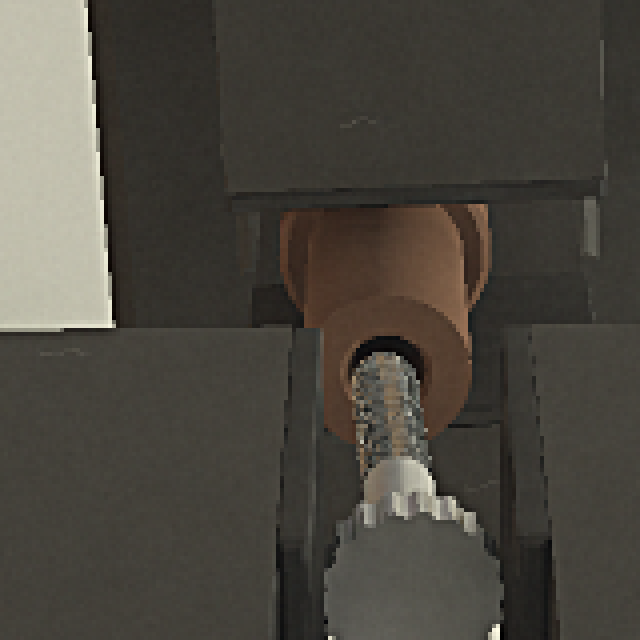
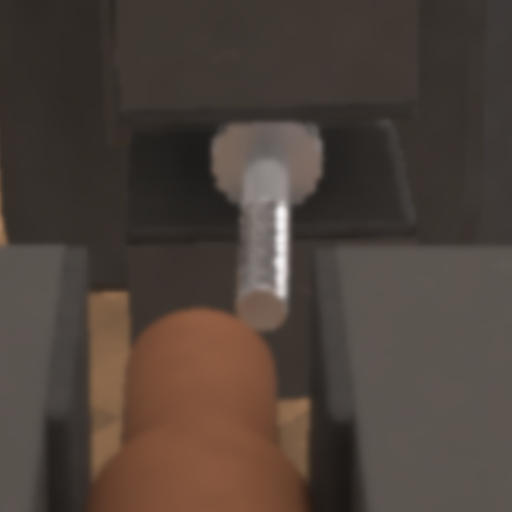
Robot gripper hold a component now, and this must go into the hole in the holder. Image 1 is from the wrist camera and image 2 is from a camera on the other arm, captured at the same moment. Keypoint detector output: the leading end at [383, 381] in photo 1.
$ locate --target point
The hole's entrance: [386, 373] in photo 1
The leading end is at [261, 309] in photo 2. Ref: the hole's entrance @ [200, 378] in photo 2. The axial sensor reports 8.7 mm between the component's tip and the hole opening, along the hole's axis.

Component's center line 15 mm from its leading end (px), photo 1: [402, 521]
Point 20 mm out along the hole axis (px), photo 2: [200, 229]
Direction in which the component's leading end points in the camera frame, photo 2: [-0.03, 0.46, -0.89]
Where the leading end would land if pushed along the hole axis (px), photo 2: [265, 378]
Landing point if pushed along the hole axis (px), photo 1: [382, 306]
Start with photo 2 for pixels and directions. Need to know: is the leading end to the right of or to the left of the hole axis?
Right
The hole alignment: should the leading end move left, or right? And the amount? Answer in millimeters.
Left, 4 mm
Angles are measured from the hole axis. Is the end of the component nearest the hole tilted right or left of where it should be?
left
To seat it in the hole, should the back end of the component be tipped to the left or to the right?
left
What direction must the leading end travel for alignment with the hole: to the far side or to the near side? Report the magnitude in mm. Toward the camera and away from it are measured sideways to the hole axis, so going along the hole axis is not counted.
0 mm
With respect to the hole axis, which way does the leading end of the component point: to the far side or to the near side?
Far side
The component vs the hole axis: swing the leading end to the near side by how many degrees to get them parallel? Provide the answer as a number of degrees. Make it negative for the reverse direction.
+3
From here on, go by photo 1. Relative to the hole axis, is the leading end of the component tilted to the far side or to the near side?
Far side
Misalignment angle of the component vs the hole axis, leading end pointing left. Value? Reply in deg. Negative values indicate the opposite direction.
+3
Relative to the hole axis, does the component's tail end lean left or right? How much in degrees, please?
Right, 3°
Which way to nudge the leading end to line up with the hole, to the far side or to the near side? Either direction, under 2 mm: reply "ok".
Far side
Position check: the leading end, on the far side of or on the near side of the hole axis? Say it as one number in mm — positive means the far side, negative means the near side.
-4
